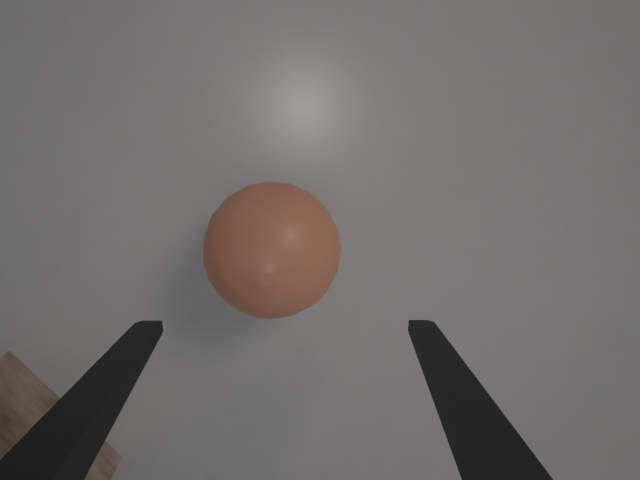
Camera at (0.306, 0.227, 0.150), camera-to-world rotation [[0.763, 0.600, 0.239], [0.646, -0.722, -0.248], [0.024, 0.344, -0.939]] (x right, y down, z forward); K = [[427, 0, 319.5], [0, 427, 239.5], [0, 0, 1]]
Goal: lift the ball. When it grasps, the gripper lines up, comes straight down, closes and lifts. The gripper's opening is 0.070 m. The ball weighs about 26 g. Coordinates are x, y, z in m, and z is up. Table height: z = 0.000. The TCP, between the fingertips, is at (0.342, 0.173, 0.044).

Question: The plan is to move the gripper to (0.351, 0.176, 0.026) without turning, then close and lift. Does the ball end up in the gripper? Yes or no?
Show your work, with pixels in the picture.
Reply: Open fingertips: (207, 303) and (420, 303)
Their height above the table: 0.026 m
Way in: clear.
The fingers overlap it by 0.011 m from their tips.
They only catch its edge, so the first finger pushes it aside.
Answer: No
